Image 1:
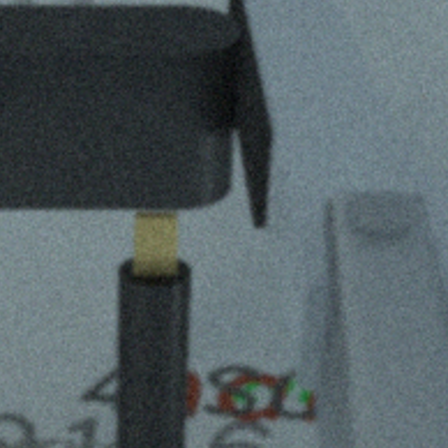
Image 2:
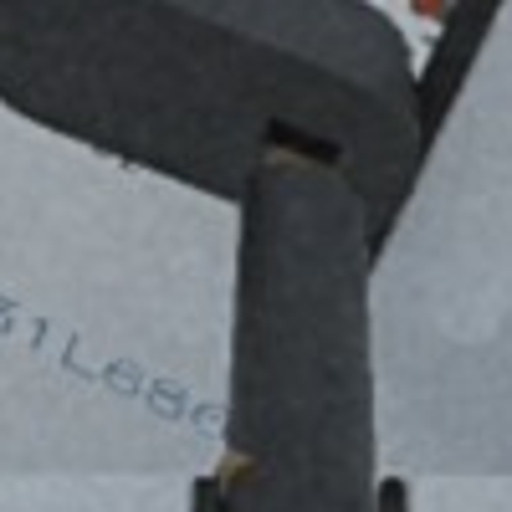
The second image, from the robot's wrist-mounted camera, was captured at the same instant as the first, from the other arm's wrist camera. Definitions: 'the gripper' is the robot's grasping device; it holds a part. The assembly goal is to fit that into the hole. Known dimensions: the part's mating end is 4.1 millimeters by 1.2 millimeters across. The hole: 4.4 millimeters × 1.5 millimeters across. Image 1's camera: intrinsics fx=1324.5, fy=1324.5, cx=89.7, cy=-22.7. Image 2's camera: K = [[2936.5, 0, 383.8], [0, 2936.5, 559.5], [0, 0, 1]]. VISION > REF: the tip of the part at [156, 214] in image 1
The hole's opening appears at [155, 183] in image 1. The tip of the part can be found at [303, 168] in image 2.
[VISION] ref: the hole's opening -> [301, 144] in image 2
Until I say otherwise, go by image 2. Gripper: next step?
It's lined up and straight, so push it straight in.
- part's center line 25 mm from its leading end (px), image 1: [151, 421]
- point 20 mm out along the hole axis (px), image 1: [151, 354]
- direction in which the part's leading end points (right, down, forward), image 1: [0.00, -0.92, -0.40]
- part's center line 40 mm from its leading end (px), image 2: [300, 491]
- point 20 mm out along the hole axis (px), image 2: [300, 281]
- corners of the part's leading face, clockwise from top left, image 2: [274, 145], [340, 172], [332, 190], [265, 163]
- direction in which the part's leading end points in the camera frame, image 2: [-0.02, -0.48, 0.88]
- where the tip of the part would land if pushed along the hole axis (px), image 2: [303, 146]
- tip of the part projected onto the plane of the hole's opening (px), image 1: [157, 182]
